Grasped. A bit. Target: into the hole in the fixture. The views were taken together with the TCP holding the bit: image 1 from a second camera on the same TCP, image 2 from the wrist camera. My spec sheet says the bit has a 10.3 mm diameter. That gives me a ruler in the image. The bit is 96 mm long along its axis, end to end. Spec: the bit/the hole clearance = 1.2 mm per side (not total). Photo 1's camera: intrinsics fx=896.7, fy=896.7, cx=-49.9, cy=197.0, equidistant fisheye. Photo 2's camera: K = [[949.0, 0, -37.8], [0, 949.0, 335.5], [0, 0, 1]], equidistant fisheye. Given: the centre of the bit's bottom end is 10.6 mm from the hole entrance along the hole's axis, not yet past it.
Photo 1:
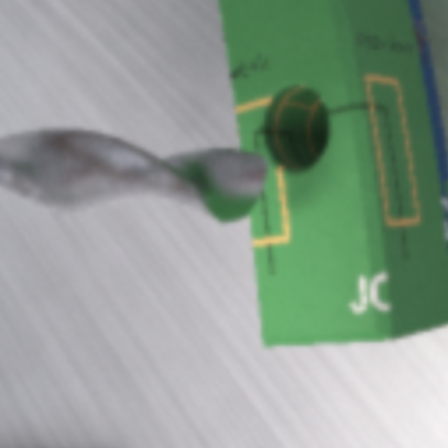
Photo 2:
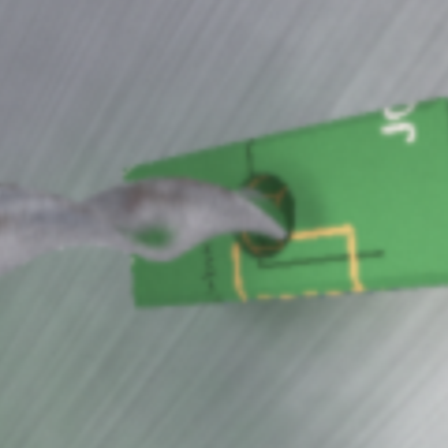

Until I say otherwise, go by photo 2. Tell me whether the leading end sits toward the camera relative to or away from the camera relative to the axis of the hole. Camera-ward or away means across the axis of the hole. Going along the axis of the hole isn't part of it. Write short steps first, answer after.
Photo 2: leading end at [262, 213], hole at [258, 215]
Photo 1: leading end at [249, 188], hole at [293, 127]
Let g be the gap along the axis, d the offset away from photo 2's camera, and s the offset downward in photo 2
s ≈ -0.4 mm
In photo 2 it looks -0.5 mm out along the axis: 0.61 g + 0.79 d = -0.5
In photo 1 it looks 8.7 mm across the axis (down is positive): -1.0 d + 0.08 s = 8.7
Solving: g = 10.5 mm, d = -8.7 mm
Answer: toward
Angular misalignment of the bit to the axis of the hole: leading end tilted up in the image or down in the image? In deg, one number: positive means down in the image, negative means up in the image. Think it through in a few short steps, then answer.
Leading end at [262, 213]
30 mm back along its center line: [84, 224]
If it were straight, that would be at [98, 205]
The difference has a component of 20.0 px down in the image
At about 8.88 px/mm, that's 20.0 / 8.88 = 2.3 mm
Its back end leans asin(2.3 / 30) = 4° that way, so its leading end points up in the image
Answer: -4
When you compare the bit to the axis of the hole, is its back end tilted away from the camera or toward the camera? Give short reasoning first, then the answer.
If it were straight, the bit would be seen about 37° from end-on
It's seen about 42° from end-on
Its back end leans 42 - 37 = 5° away from the camera, so its leading end points toward the camera
Answer: away
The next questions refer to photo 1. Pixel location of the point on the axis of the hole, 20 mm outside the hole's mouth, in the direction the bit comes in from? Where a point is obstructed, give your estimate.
[201, 122]
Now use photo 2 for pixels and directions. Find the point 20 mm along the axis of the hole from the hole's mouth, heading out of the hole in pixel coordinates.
[167, 211]
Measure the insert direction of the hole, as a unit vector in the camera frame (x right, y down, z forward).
[0.82, -0.06, 0.56]
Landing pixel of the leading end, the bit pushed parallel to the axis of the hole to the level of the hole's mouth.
[307, 216]
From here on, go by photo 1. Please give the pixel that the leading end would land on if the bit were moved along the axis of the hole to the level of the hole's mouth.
[295, 187]
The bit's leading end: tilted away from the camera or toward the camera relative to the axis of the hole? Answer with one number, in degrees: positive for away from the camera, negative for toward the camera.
-4
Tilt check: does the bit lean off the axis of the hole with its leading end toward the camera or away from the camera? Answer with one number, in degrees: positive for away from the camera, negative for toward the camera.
-4
